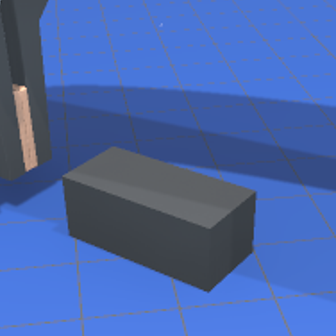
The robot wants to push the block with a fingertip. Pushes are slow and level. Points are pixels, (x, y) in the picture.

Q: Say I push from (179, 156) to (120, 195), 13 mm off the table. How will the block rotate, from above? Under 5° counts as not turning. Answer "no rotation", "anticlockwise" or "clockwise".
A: anticlockwise
